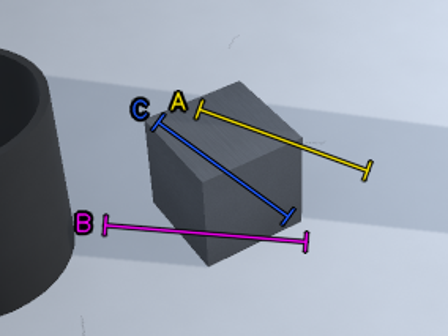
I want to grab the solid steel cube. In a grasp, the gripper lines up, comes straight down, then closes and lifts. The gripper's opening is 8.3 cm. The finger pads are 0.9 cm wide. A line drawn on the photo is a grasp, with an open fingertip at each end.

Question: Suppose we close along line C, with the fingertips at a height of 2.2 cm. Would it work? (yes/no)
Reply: yes
